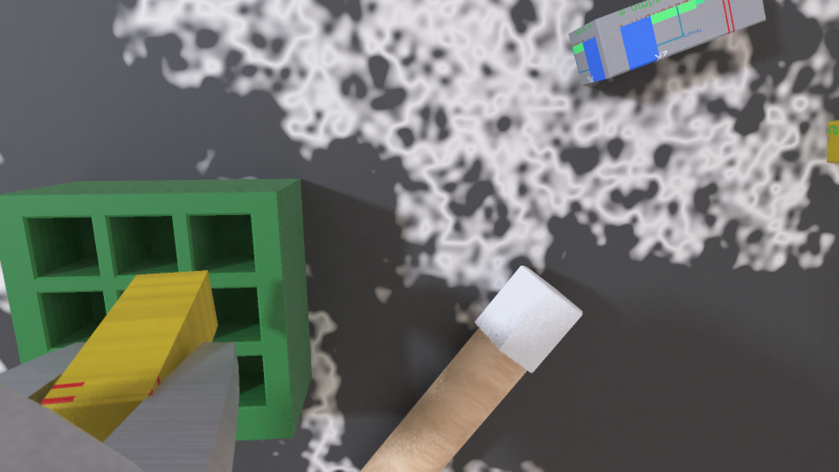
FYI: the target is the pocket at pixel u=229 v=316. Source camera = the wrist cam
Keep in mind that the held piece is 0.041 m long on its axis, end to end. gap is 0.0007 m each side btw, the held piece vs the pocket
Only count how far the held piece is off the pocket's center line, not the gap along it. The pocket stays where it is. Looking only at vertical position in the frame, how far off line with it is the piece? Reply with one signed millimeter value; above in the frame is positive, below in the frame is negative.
+13 mm
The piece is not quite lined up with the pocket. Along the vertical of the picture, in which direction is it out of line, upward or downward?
Upward
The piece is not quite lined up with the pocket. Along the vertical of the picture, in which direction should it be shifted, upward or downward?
Downward
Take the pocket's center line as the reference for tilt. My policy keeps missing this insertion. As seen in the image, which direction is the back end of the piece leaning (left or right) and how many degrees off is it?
Right, 6 degrees
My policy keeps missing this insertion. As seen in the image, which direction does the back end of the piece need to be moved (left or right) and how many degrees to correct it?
Left, 6 degrees
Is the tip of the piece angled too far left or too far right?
Too far left
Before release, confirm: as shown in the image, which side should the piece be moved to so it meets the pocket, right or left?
Right
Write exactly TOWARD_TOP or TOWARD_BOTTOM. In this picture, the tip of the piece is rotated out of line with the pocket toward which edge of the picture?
TOWARD_TOP
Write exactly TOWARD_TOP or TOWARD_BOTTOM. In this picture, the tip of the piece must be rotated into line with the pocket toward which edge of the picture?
TOWARD_BOTTOM
